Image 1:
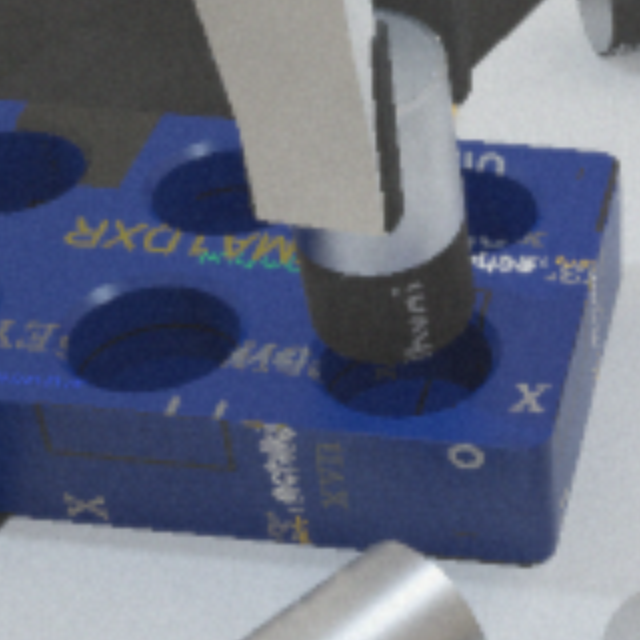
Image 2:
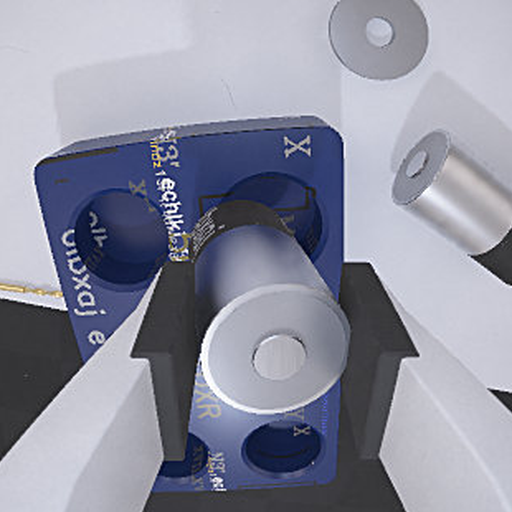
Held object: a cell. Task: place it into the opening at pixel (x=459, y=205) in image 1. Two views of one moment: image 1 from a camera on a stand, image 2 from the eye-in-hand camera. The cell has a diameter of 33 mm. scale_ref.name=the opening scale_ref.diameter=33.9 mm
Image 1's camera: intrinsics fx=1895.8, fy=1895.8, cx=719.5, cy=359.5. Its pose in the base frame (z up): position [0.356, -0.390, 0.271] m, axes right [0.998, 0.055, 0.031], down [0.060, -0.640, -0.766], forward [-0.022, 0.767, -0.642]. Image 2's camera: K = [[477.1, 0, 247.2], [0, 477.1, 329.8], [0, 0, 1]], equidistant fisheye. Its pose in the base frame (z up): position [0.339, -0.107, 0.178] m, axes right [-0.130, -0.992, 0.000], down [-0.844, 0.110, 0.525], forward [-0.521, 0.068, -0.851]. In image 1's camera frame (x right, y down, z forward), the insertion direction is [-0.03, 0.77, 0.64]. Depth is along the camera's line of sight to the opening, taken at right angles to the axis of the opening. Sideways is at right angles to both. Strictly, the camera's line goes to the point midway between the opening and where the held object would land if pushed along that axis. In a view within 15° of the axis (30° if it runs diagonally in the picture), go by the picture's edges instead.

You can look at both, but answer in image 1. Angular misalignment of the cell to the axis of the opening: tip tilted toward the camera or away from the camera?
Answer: away
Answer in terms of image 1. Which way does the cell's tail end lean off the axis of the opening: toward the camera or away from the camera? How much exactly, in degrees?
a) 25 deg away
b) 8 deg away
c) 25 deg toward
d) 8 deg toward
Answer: d
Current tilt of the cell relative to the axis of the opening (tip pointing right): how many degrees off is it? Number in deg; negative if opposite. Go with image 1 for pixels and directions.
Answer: 3
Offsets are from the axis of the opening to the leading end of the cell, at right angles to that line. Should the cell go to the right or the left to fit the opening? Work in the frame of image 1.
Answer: It should go to the right.
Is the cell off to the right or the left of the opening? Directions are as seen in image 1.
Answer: It's off to the left.
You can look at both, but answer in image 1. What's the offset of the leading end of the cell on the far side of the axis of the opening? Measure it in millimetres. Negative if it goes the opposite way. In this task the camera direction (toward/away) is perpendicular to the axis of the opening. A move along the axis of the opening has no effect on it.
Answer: -37
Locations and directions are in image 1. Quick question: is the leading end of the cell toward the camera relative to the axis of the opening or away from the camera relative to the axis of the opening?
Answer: toward
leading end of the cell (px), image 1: (392, 302)
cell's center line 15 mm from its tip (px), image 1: (383, 249)
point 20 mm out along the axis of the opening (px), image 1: (454, 127)
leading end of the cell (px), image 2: (239, 248)
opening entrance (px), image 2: (119, 242)
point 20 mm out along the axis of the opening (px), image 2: (103, 267)
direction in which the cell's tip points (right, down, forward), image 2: [-0.15, -0.51, 0.84]
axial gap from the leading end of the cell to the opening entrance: 4 mm
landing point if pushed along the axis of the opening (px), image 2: (239, 244)
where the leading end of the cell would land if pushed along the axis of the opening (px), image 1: (394, 317)
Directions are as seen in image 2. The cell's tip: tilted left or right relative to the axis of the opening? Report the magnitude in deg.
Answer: left, 8 deg
